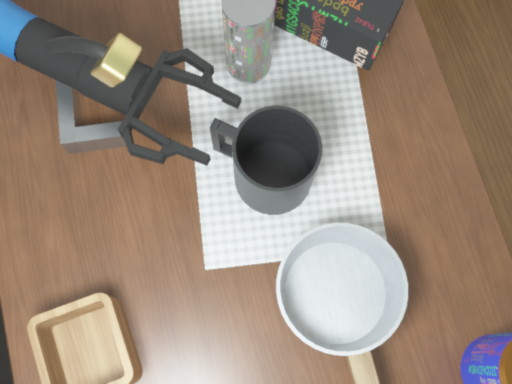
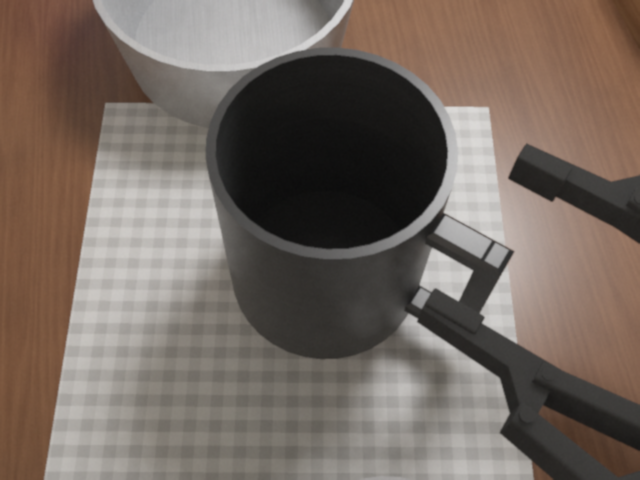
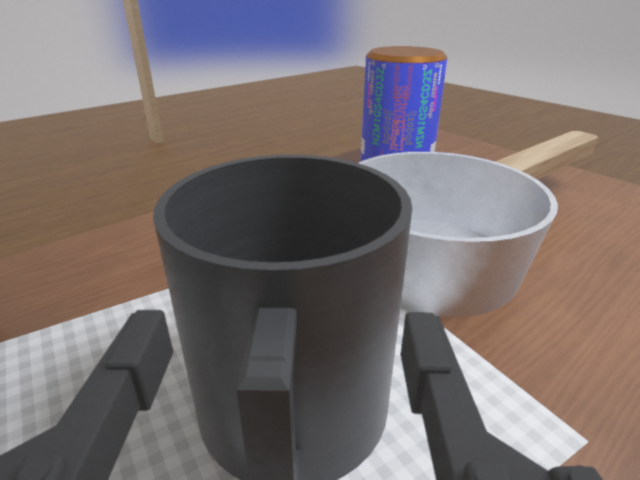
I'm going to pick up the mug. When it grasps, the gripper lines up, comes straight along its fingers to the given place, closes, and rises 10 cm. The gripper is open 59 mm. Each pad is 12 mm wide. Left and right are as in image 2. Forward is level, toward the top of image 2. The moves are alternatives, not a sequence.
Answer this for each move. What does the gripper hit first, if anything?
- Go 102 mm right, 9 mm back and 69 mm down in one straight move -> The L-shaped steel block
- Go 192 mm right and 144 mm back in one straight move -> Nothing
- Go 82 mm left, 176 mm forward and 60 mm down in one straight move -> The mug
